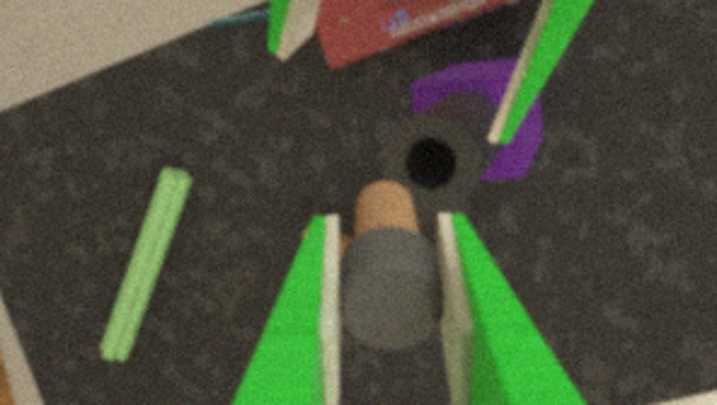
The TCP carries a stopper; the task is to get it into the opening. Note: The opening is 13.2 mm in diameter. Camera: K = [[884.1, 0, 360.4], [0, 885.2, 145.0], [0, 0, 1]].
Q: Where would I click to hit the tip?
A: (384,205)

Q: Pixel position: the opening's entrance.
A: (430,163)

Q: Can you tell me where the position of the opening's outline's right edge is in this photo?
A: (456,165)

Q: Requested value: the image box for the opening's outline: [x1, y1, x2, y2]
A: [404, 137, 456, 190]

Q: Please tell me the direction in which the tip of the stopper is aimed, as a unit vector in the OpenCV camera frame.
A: [-0.01, -0.42, 0.91]

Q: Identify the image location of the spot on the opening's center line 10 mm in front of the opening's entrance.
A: (421,171)

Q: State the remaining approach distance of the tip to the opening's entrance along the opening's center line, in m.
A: 0.0458 m

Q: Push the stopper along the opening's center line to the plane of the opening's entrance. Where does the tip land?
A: (430,163)

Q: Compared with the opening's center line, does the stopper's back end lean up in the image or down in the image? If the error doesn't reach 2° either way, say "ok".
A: down
